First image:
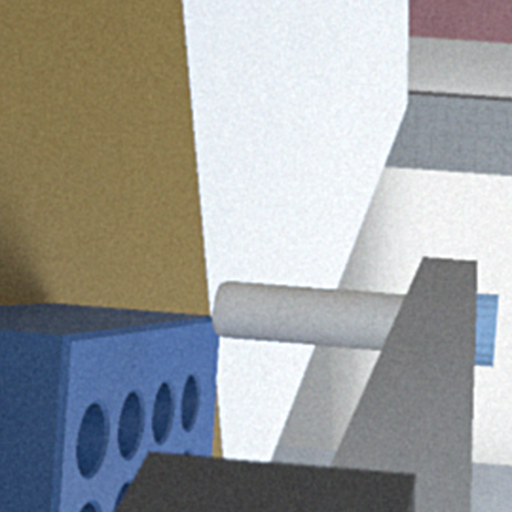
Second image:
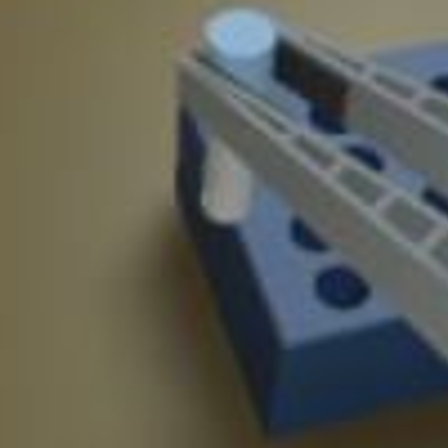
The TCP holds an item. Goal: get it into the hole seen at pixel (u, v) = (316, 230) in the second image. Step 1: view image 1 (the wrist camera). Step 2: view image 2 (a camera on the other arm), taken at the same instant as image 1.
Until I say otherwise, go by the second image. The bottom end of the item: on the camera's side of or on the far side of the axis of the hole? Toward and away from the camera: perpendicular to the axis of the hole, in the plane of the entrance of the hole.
camera's side
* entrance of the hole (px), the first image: [132, 424]
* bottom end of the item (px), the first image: [220, 308]
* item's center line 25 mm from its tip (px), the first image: [352, 319]
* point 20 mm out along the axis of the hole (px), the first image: [237, 433]
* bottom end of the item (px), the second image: [226, 206]
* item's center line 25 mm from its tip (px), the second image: [233, 128]
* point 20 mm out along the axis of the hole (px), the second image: [326, 174]
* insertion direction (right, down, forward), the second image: [0.02, 0.78, 0.62]
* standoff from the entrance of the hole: 14.8 mm
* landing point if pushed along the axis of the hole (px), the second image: [222, 247]
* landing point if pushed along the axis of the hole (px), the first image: [142, 302]

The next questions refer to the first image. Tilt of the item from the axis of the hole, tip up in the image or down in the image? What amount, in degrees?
0 degrees
